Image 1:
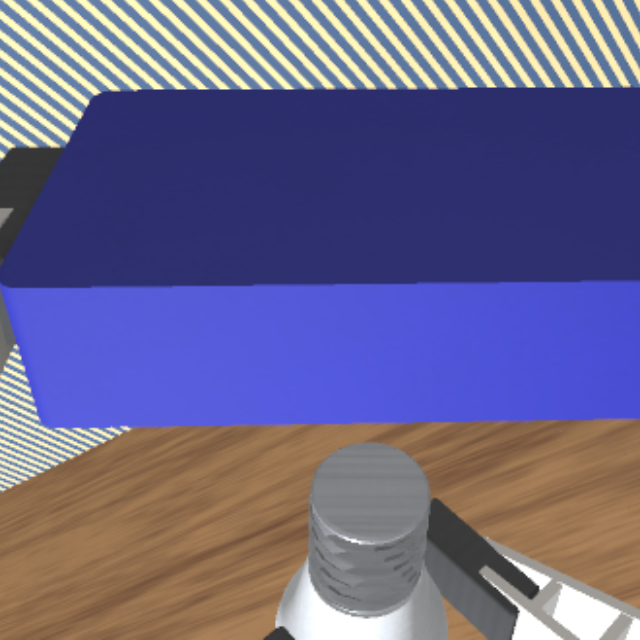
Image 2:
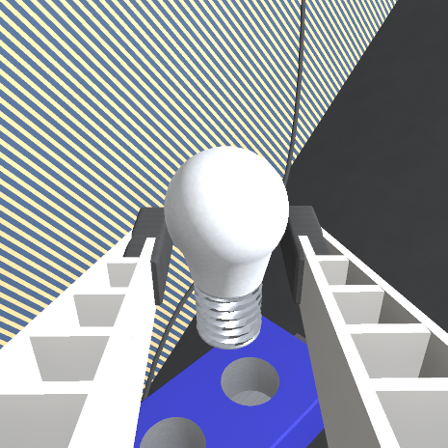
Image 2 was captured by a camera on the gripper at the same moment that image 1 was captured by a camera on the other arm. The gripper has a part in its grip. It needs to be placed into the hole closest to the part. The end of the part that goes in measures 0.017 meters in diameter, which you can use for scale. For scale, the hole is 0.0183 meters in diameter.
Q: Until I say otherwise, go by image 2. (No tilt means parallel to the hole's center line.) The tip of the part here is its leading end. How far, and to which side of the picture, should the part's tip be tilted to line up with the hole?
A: 2° to the right
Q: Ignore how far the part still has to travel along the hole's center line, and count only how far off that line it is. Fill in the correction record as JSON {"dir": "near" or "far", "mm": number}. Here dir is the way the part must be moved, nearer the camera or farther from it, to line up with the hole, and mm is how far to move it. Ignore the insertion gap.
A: {"dir": "far", "mm": 8.2}
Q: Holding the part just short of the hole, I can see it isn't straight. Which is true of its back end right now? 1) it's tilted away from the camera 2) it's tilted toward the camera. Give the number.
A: 1
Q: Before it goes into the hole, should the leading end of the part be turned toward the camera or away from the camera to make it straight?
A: away
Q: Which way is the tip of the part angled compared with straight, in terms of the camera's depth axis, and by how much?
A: Toward the camera, 2°
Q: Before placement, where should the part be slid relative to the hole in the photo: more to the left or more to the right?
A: It should be slid more to the right.
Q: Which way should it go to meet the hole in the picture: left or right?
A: Right
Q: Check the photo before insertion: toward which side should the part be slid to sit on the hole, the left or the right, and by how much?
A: The right, 5.2 mm
